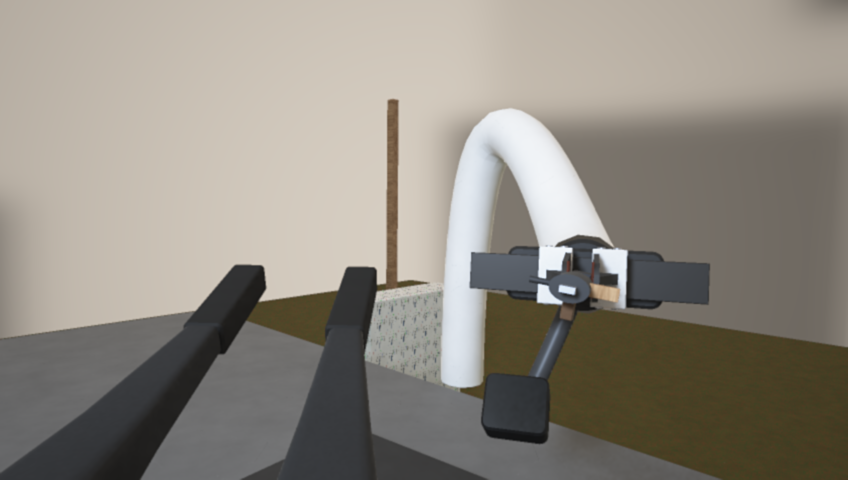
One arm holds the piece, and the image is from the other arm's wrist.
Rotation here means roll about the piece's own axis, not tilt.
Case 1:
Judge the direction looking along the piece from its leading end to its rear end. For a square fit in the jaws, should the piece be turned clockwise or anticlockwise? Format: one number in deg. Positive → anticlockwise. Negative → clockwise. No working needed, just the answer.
7
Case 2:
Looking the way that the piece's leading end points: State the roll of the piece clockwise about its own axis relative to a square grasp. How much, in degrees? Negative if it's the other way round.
-7
